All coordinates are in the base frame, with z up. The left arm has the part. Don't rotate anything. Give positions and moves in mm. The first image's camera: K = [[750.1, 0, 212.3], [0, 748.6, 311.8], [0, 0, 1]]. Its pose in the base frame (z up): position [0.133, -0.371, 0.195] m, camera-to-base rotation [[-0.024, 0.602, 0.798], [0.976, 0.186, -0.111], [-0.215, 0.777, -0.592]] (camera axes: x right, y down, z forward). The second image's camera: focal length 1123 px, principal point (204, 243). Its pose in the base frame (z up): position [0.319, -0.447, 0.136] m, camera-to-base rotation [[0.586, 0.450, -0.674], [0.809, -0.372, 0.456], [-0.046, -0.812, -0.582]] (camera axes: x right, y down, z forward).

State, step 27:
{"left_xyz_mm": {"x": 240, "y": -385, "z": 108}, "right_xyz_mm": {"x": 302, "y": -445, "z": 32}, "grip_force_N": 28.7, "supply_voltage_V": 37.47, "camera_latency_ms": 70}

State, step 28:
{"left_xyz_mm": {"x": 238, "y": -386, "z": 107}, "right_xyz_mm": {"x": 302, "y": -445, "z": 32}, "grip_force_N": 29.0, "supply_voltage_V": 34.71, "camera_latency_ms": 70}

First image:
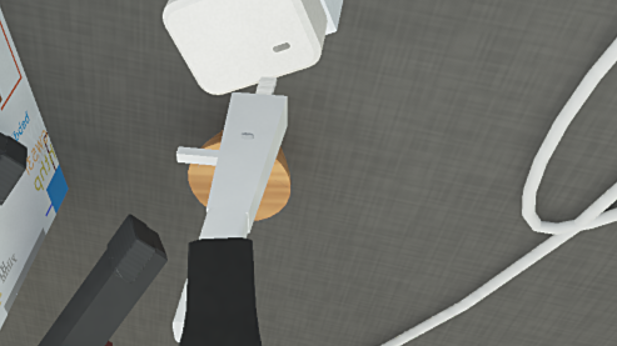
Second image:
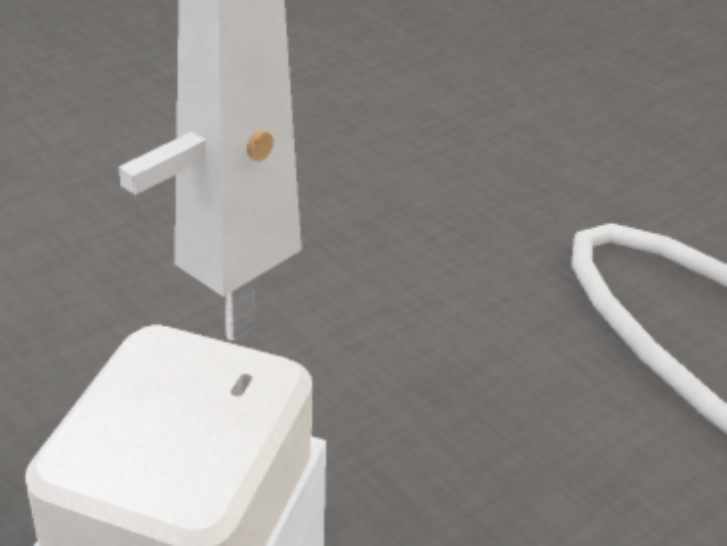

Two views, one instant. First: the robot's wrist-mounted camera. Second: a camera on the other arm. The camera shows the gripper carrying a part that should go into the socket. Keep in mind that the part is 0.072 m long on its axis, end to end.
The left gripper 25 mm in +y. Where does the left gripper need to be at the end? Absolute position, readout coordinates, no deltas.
{"x": 238, "y": -361, "z": 107}
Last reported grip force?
29.0 N
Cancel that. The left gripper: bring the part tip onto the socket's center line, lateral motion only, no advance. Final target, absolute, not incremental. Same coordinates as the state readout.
{"x": 236, "y": -385, "z": 107}
